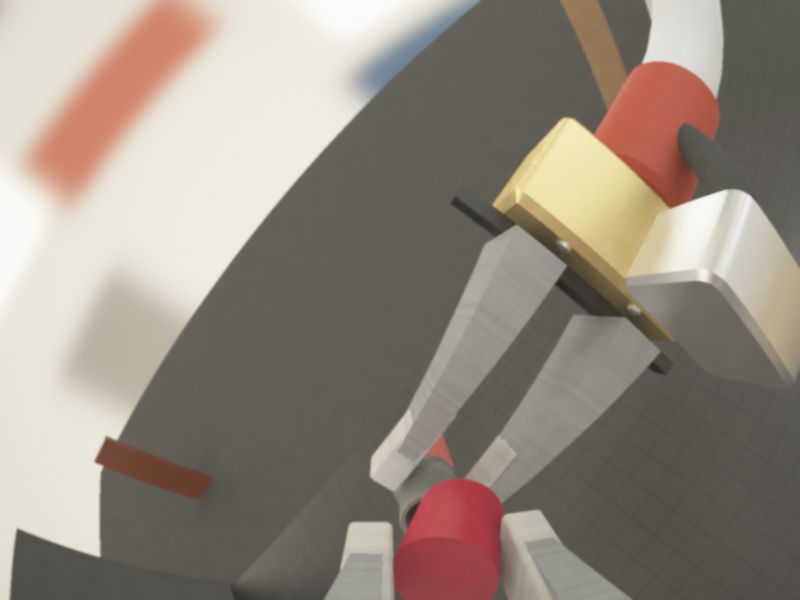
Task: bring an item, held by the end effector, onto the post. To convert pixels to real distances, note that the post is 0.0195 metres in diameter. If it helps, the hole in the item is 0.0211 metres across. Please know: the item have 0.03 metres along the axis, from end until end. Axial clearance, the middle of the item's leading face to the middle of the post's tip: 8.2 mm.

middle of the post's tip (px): [430, 519]
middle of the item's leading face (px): [461, 514]
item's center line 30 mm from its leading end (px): [443, 578]
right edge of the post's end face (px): [460, 513]
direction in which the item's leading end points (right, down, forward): [0.27, -0.01, 0.96]
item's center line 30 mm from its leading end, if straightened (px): [480, 580]
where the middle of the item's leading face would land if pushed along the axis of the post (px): [457, 501]
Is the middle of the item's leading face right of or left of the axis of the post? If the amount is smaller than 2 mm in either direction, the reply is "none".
right
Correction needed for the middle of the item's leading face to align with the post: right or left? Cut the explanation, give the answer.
left
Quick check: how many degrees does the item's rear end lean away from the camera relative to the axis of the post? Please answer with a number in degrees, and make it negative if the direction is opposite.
-4
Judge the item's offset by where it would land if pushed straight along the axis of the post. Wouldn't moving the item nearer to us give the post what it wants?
No
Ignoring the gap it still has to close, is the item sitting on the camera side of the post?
Yes
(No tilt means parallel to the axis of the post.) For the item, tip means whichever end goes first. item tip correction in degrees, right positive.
-16
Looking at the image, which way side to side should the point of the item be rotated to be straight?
Left
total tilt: 16°
